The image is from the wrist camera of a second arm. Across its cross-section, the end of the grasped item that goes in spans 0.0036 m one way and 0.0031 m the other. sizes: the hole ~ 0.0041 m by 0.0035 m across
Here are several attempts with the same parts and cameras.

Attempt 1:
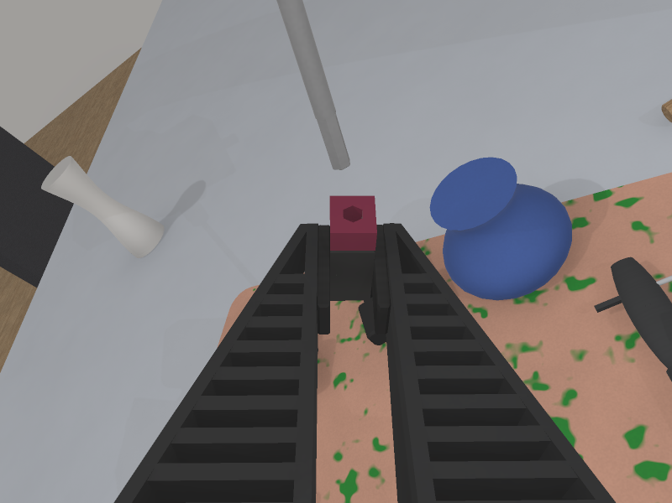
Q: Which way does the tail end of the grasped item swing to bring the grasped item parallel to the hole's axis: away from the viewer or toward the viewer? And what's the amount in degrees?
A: toward, 13°
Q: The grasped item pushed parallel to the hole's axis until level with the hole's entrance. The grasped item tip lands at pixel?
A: (341, 202)

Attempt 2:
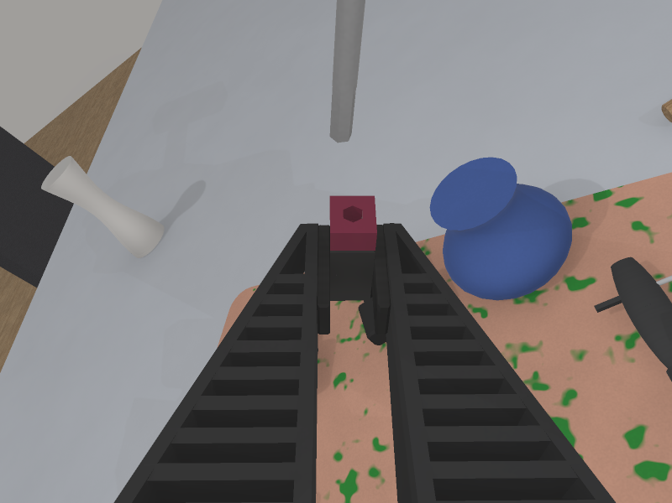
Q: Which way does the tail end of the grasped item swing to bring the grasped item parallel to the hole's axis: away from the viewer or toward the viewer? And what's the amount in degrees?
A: away, 2°
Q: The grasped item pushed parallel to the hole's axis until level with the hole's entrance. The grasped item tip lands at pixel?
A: (339, 213)

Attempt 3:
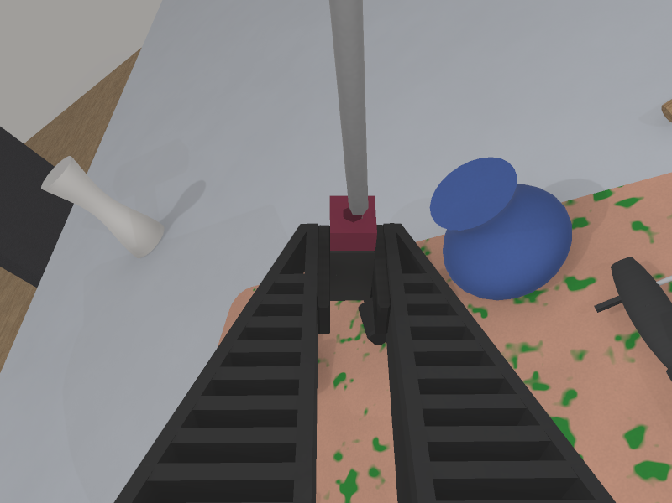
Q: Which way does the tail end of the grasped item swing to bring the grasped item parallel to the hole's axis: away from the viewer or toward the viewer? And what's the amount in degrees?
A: away, 13°
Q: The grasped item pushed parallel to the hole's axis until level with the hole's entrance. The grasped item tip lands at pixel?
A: (358, 214)

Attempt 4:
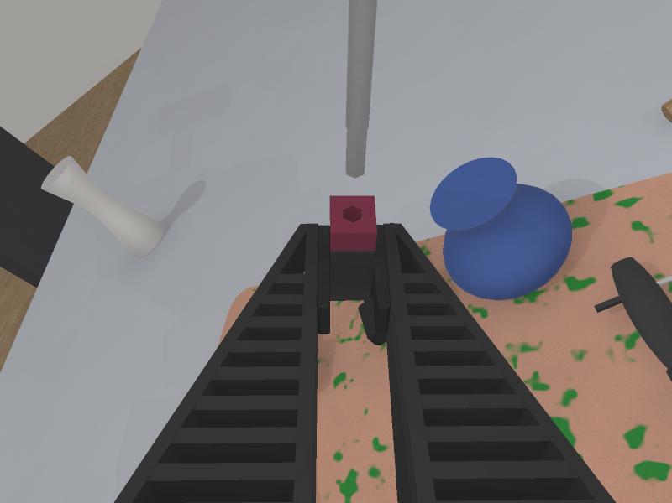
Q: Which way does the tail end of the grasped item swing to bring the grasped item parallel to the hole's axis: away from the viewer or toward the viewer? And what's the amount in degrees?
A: 0°
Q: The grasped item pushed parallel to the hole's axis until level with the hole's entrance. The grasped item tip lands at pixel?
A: (352, 213)

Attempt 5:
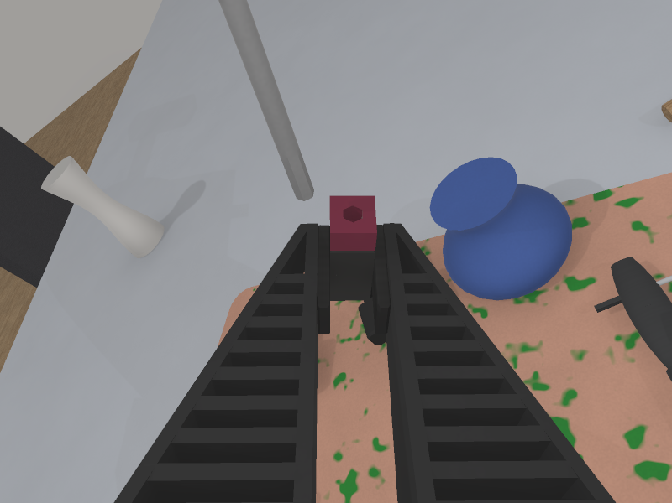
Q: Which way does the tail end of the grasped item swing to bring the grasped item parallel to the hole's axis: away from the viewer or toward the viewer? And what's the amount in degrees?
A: toward, 6°
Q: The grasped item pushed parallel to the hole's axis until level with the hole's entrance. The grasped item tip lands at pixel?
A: (306, 211)

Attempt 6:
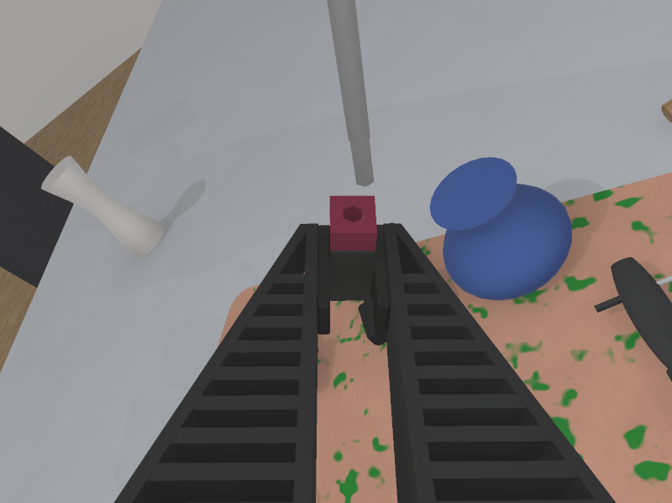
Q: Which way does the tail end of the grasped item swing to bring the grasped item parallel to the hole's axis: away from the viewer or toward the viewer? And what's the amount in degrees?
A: away, 1°
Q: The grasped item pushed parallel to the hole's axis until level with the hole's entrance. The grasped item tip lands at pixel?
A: (362, 210)

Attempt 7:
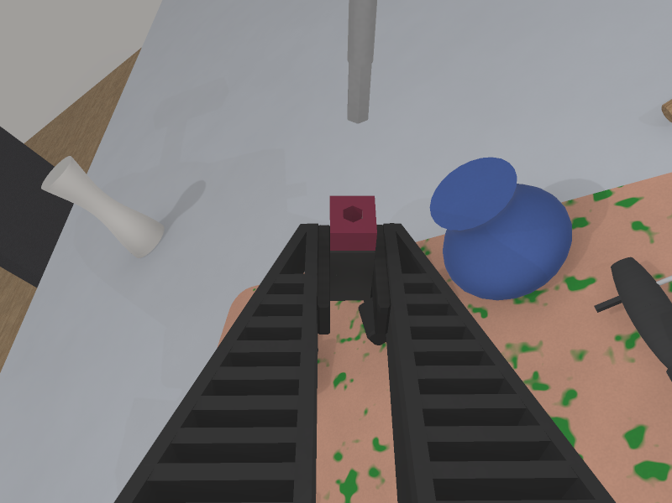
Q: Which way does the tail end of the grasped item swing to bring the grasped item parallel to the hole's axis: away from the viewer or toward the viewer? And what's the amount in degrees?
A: 0°
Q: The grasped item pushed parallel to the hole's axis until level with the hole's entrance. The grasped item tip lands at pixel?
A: (352, 214)

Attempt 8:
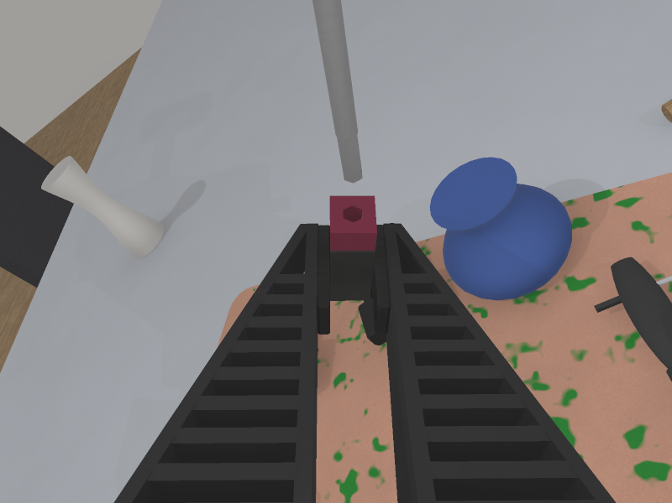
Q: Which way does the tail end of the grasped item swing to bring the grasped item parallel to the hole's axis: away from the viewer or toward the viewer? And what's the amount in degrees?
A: away, 1°
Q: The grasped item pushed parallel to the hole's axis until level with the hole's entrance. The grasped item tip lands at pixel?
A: (351, 213)
